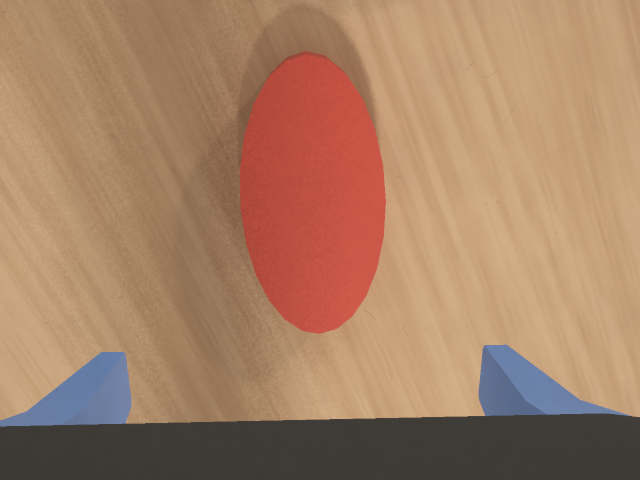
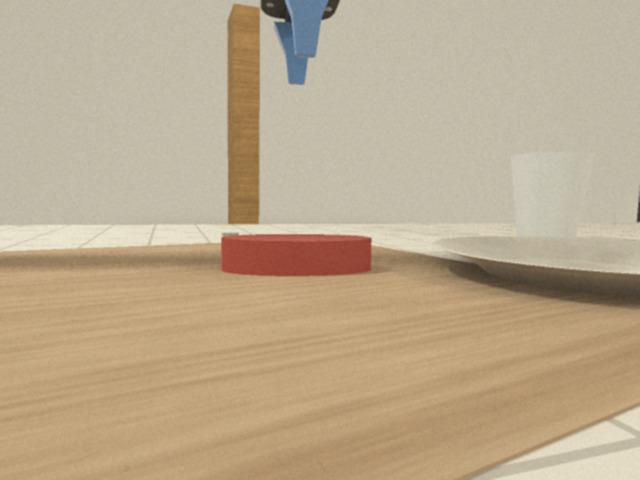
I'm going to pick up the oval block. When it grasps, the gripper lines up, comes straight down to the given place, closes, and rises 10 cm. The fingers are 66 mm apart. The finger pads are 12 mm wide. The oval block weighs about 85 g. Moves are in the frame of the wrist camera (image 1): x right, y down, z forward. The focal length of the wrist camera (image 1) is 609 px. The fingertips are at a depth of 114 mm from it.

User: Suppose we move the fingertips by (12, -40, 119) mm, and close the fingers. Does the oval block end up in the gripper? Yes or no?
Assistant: No
